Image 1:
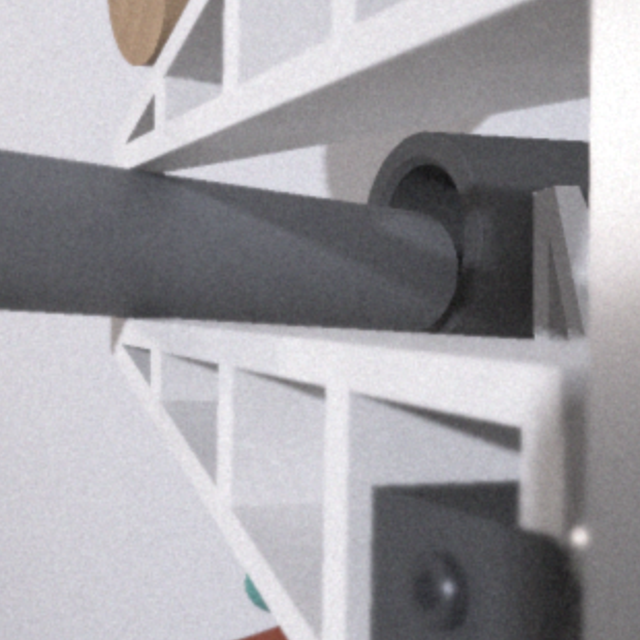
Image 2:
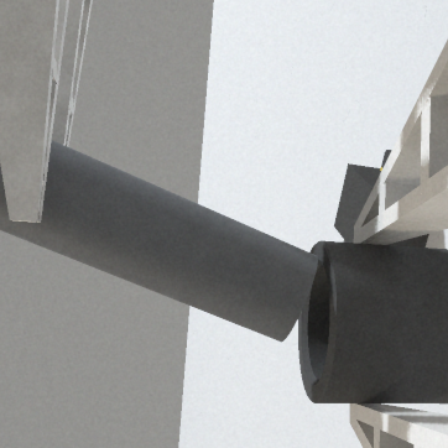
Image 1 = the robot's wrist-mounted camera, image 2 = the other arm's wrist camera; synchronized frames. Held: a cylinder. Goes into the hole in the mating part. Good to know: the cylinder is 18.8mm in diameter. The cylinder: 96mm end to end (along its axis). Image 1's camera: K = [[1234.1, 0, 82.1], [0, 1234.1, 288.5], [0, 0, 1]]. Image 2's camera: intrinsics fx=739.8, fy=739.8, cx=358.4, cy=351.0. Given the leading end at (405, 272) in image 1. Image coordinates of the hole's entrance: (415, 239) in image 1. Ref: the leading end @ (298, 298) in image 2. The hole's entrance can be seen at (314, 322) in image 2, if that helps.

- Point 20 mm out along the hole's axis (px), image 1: (301, 236)
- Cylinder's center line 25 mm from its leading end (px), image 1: (292, 260)
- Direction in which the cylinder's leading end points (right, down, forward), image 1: [0.80, 0.06, 0.60]
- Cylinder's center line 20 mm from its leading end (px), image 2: (203, 259)
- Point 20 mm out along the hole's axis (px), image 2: (217, 319)
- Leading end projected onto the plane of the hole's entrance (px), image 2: (321, 299)
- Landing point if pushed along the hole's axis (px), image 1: (433, 272)

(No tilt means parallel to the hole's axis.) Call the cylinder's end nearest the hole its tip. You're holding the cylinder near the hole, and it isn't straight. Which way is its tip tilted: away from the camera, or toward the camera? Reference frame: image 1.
away

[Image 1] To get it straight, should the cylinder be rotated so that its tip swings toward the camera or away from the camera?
Toward the camera

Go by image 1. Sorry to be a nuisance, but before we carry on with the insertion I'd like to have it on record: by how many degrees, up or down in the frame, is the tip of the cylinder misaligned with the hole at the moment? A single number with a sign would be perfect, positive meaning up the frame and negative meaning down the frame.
-3°

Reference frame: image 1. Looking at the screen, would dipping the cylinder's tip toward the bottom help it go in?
No

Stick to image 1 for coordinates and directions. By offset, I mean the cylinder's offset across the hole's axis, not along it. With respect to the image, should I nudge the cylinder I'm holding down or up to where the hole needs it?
up

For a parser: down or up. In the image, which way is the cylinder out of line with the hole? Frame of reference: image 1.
down

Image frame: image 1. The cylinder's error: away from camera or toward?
Toward the camera.

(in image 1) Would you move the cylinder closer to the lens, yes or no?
No
